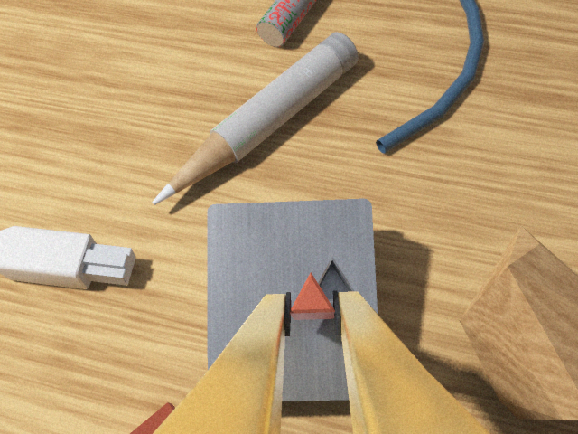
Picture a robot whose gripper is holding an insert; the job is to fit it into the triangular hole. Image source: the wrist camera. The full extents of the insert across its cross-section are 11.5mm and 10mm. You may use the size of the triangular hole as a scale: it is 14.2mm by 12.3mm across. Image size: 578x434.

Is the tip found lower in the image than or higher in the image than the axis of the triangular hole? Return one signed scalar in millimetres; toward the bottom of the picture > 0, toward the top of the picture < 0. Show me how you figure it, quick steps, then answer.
Tip at [313, 308], triangular hole at [333, 285]
Gap along the axis ≈ 7.9 mm
Pushed straight in, it lands at [314, 309]
Its miss has a component of 23.8 px toward the bottom of the picture
Scale that way ≈ 3.25 px/mm
Offset = 23.8 / 3.25 = 7.3 mm
So: +7.3
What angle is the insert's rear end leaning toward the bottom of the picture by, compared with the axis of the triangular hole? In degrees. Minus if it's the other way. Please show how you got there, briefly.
Tip at [313, 308]
30 mm back along its center line: [312, 300]
If it were straight, that would be at [312, 300]
The difference has a component of 0.0 px toward the bottom of the picture
At about 3.99 px/mm, that's 0.0 / 3.99 = 0.0 mm
Its rear end leans asin(0.0 / 30) = 0° that way
So: 0
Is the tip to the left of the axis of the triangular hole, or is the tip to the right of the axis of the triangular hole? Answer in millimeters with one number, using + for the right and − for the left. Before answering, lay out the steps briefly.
Tip at [313, 308], triangular hole at [333, 285]
Gap along the axis ≈ 7.9 mm
Pushed straight in, it lands at [314, 309]
Its miss has a component of 19.5 px to the left
Scale that way ≈ 3.23 px/mm
Offset = 19.5 / 3.23 = 6.0 mm
So: -6.0
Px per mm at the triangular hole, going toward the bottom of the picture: 3.2
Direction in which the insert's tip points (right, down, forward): [0.05, 0.20, 0.98]
